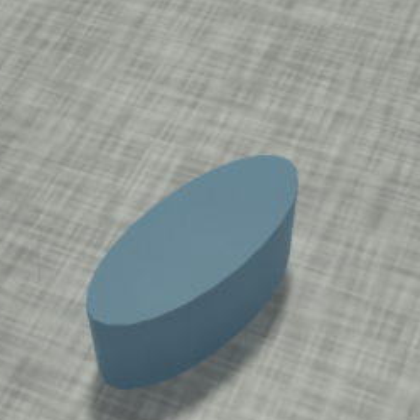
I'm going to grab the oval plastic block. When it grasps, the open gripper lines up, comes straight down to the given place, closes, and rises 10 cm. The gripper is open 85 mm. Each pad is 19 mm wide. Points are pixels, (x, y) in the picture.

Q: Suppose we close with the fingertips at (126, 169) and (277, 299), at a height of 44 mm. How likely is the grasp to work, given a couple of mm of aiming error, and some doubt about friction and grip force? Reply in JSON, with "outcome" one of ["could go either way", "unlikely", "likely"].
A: {"outcome": "could go either way"}
